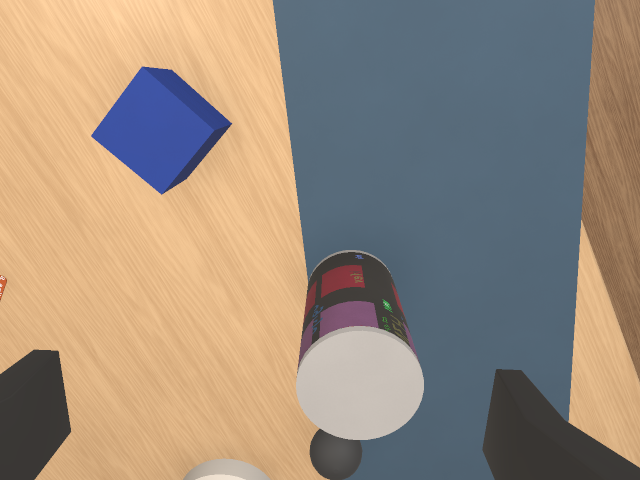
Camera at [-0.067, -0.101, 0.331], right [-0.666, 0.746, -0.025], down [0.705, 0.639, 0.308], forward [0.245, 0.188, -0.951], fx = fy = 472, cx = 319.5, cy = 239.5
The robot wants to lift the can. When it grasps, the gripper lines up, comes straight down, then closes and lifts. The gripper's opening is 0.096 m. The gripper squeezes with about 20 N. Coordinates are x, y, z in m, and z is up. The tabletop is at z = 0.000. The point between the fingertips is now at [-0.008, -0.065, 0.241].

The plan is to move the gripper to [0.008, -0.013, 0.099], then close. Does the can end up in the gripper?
No.
